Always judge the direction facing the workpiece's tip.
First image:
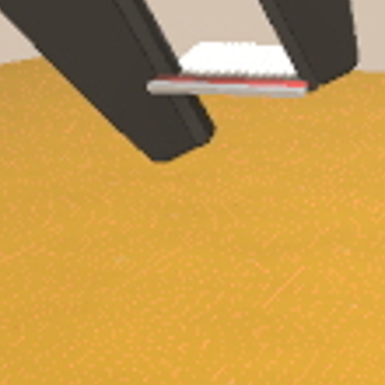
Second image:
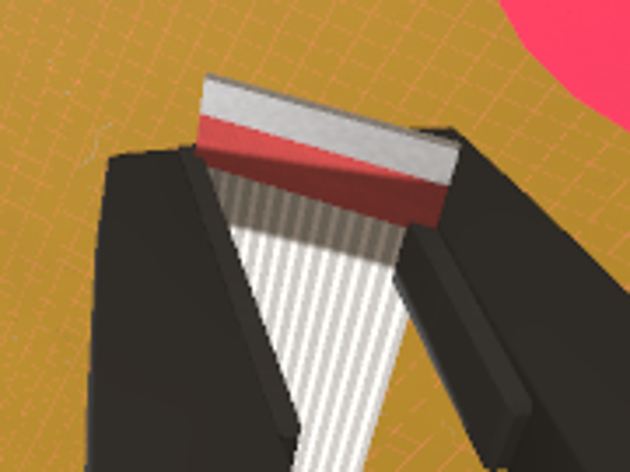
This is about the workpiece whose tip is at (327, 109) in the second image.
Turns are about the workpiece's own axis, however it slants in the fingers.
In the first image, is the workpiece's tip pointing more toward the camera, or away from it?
Toward
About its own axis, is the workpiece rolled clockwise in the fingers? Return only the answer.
Yes
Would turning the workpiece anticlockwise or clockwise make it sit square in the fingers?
Anticlockwise
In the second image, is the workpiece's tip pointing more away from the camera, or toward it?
Toward
